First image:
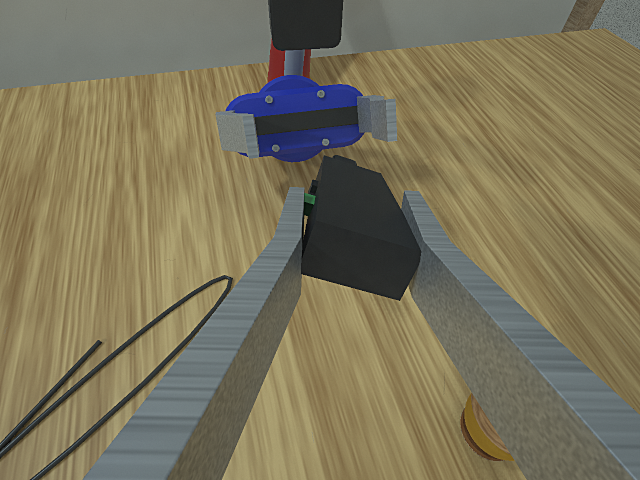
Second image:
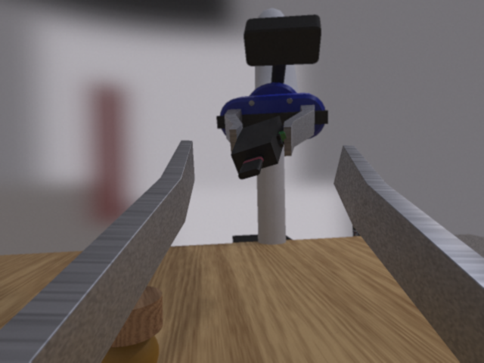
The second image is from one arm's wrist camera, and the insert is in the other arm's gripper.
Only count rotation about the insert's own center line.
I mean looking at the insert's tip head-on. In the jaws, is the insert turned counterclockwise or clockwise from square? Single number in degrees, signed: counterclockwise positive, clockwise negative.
16
